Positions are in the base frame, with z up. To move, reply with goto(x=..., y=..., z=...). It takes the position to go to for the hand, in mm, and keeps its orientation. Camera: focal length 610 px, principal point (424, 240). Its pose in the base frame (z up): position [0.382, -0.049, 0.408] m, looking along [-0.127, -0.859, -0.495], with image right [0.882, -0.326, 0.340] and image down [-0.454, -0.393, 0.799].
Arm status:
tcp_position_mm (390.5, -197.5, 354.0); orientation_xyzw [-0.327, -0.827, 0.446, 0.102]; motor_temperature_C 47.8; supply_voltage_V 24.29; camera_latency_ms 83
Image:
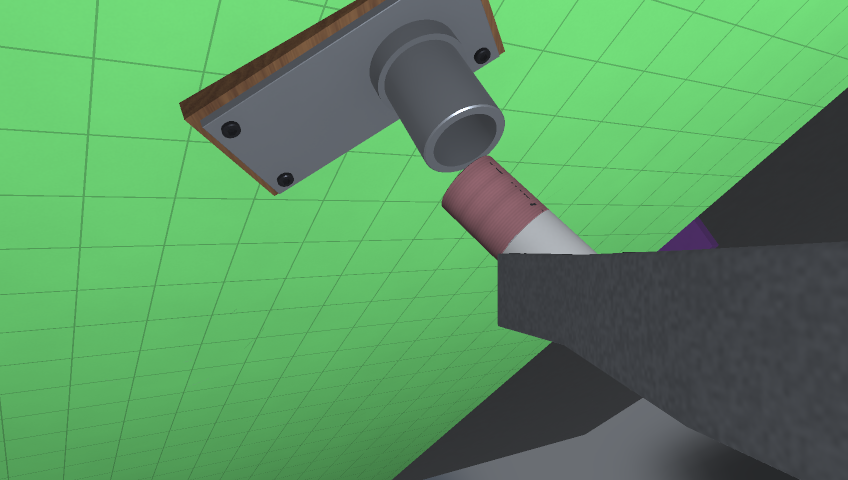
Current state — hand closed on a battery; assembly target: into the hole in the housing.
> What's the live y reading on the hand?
-197.5
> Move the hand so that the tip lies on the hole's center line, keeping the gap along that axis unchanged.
goto(x=396.2, y=-198.2, z=353.6)
